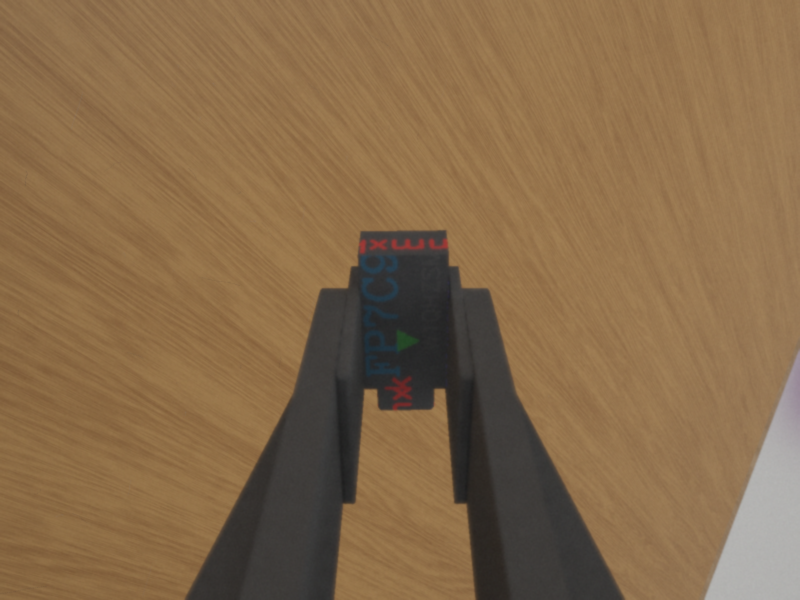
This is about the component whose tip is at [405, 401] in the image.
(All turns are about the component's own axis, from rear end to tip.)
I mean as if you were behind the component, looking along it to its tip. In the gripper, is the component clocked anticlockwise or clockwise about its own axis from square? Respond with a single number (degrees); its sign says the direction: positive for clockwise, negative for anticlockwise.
0
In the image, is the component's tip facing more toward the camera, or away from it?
Away
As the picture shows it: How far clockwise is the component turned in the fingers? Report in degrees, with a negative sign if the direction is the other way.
0
